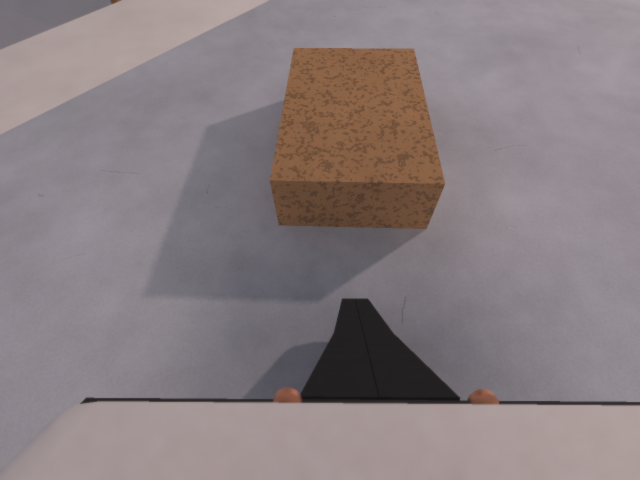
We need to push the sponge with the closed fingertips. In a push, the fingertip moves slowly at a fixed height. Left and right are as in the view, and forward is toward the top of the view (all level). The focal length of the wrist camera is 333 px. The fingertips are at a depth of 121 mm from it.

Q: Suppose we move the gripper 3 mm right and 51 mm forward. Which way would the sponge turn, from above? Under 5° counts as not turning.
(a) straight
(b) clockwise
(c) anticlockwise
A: a
